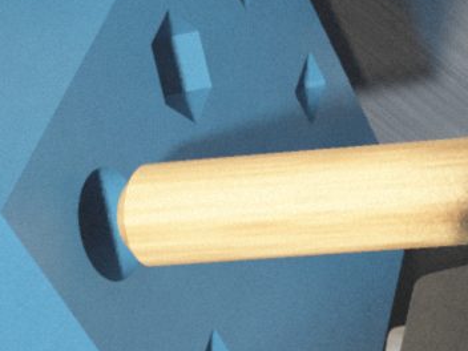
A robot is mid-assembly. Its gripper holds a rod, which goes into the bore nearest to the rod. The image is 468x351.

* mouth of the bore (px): [111, 223]
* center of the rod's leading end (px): [135, 215]
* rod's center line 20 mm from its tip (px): [324, 201]
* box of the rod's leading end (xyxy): [117, 182, 152, 250]
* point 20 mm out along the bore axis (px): [296, 190]
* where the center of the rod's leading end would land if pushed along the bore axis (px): [111, 220]
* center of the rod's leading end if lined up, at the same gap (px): [135, 219]

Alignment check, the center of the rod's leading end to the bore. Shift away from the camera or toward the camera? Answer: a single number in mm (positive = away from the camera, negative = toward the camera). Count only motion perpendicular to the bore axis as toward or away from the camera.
0

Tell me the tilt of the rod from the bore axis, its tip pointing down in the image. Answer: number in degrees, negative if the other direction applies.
-5
